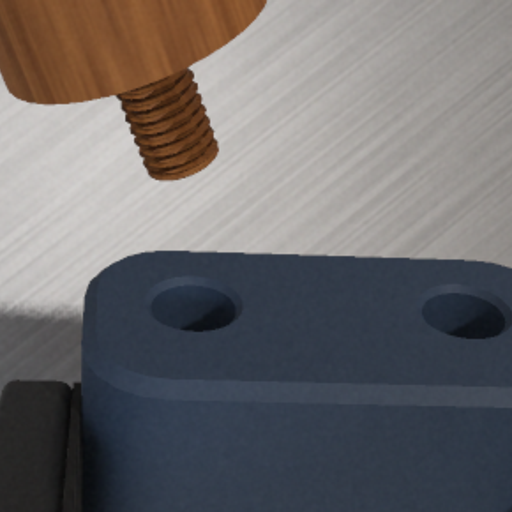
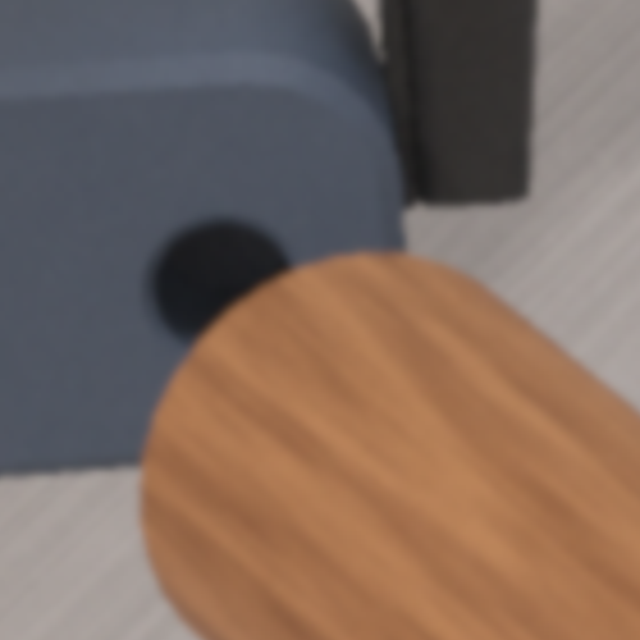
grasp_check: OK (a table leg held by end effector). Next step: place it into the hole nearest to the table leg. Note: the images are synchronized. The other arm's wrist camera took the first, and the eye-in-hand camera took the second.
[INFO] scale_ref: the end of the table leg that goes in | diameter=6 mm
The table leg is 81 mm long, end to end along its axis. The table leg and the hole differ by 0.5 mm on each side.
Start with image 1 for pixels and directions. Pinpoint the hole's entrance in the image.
x=194, y=303
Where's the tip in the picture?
x=183, y=161
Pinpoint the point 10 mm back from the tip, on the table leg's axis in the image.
x=138, y=40
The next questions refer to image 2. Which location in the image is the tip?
x=260, y=389
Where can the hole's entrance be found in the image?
x=225, y=294
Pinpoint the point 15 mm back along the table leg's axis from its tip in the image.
x=397, y=510
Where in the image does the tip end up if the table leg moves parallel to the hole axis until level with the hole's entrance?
x=255, y=293
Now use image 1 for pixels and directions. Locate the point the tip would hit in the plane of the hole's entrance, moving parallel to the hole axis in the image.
x=176, y=302
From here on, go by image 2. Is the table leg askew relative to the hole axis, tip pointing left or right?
left
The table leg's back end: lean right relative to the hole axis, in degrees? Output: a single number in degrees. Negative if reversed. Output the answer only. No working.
22
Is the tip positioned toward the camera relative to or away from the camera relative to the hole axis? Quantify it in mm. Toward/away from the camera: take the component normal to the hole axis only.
toward, 0.1 mm
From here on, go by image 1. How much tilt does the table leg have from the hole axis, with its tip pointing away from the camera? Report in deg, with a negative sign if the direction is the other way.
-1
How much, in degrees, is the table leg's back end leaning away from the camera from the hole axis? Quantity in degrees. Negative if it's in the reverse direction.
1
